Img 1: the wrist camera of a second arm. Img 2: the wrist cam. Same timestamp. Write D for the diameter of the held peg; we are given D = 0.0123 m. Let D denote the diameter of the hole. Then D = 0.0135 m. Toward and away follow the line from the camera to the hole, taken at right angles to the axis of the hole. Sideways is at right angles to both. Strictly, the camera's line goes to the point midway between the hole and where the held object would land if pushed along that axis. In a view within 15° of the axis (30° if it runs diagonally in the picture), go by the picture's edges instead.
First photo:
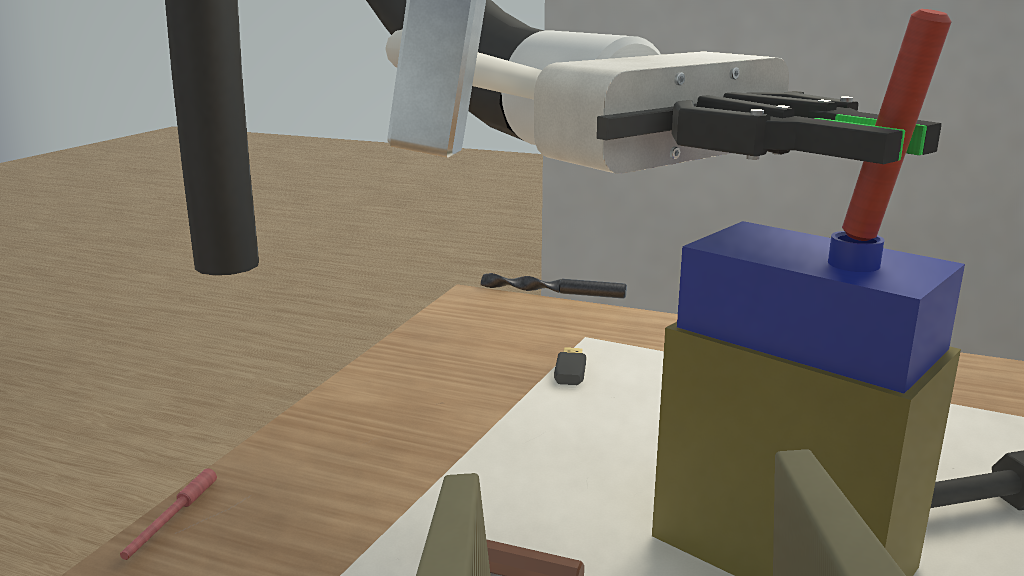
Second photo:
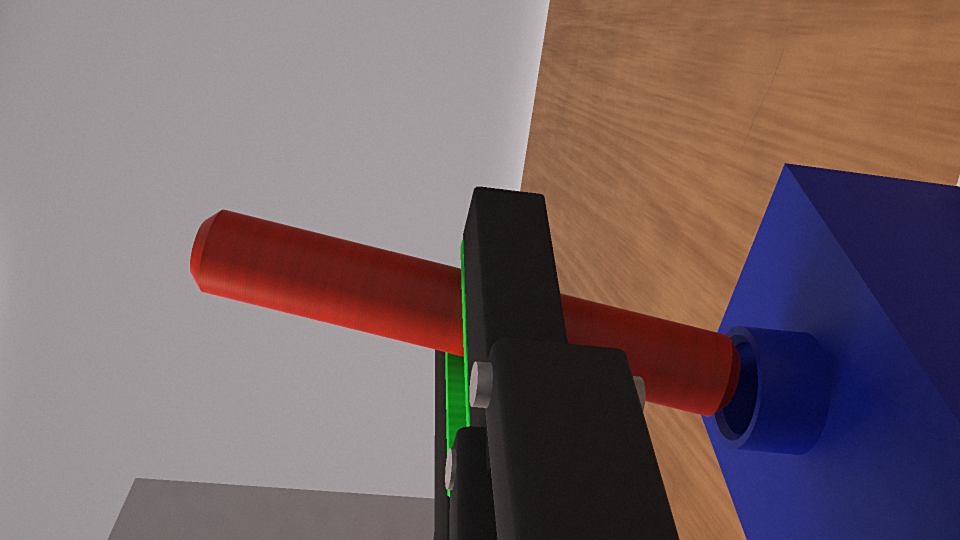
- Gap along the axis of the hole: 0.9 mm
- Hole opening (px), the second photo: (734,387)
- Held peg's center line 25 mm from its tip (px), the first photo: (879,171)
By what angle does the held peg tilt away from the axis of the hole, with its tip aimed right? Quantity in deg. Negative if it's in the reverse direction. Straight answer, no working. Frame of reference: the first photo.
-9
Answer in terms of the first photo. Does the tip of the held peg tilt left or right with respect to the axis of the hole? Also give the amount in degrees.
Left, 9°
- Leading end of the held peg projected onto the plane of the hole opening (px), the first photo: (857,238)
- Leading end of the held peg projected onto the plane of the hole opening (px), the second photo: (735,379)
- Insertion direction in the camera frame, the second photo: [0.98, 0.11, 0.16]
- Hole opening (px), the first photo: (857,237)
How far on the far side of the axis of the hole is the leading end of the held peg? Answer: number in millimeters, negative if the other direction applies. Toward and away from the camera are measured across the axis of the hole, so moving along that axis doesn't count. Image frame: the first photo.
-1.2
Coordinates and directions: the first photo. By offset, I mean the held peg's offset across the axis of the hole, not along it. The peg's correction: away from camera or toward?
Away from the camera.
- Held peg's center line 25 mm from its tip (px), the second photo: (564,337)
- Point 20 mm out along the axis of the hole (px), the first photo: (865,183)
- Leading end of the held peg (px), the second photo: (729,378)
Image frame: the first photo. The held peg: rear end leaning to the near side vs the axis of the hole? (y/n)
Yes
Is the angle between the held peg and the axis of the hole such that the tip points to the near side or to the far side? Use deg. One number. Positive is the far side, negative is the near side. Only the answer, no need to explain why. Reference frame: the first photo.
6
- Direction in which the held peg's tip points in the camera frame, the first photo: [-0.11, 0.87, 0.48]
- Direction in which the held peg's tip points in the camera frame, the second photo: [0.97, 0.24, 0.03]
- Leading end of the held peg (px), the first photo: (857,235)
